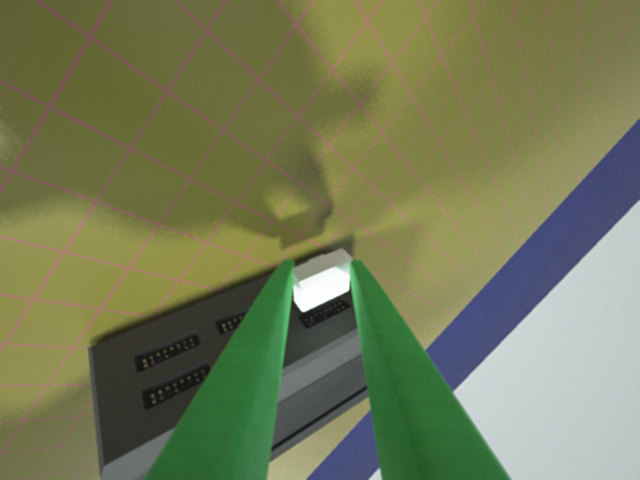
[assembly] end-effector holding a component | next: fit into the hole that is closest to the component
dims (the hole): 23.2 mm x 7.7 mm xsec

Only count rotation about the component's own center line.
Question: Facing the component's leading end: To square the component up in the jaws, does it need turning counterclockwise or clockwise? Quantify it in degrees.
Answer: 32 degrees counterclockwise
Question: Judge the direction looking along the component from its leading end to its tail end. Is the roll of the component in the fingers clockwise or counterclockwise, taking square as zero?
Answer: clockwise
